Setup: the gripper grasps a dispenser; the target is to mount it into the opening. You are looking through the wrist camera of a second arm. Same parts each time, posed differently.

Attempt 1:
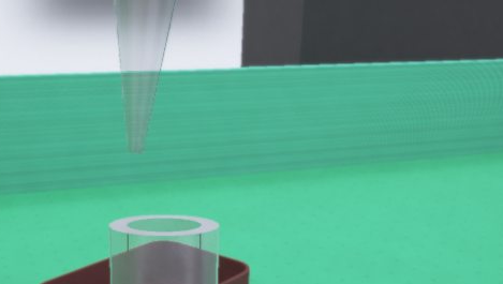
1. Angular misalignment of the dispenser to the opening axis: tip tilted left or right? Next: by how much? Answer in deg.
left, 4°
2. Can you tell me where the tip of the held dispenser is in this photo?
x=135, y=152
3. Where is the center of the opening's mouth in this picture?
x=164, y=224

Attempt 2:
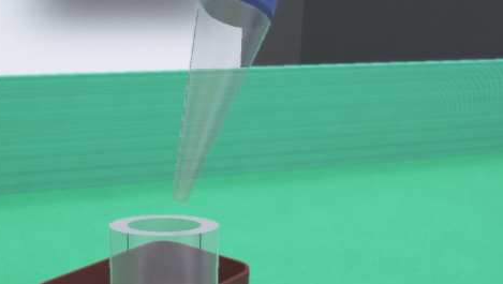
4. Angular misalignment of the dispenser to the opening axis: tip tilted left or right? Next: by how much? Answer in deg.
left, 16°
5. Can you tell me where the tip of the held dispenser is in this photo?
x=179, y=200
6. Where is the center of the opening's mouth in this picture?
x=164, y=224

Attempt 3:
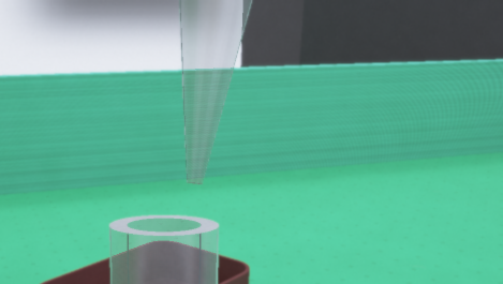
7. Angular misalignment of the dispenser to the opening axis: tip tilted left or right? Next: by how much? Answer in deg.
left, 6°
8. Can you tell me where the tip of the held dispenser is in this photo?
x=194, y=183
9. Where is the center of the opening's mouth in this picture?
x=164, y=224

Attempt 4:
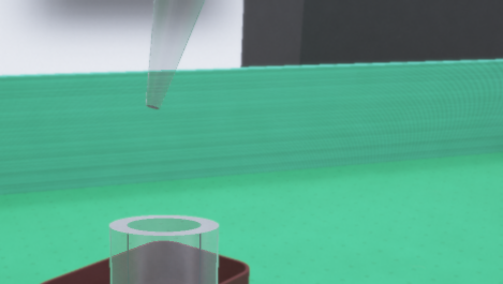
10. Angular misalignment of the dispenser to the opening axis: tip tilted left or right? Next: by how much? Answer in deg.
left, 14°
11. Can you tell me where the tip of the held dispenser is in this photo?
x=152, y=107
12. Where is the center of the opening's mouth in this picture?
x=164, y=224

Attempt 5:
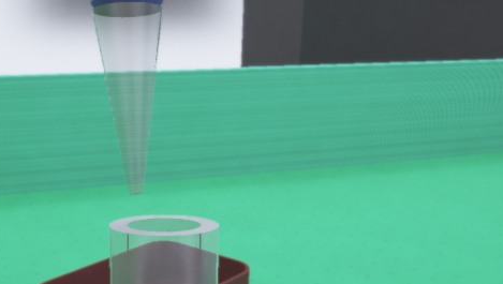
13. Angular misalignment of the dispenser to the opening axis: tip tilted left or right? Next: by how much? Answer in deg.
right, 2°
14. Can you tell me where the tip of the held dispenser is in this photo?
x=136, y=194
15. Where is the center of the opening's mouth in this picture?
x=164, y=224

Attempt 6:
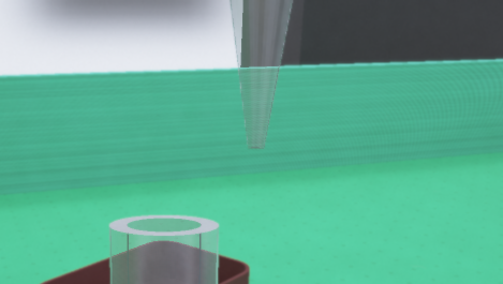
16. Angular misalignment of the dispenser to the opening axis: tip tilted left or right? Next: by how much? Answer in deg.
0°
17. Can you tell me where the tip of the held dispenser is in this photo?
x=256, y=148
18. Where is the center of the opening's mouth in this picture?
x=164, y=224

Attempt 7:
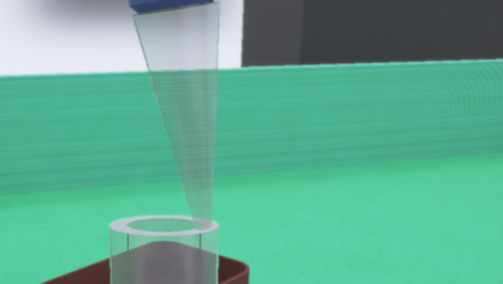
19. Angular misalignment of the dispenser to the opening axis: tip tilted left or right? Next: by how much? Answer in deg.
right, 8°
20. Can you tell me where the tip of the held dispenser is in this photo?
x=203, y=227
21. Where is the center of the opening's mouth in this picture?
x=164, y=224

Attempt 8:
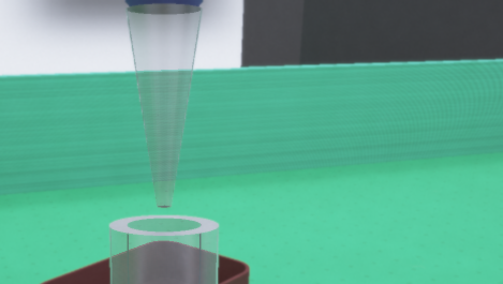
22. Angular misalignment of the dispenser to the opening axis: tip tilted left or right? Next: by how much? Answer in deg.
0°
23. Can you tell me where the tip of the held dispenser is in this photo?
x=164, y=206
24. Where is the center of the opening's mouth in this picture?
x=164, y=224
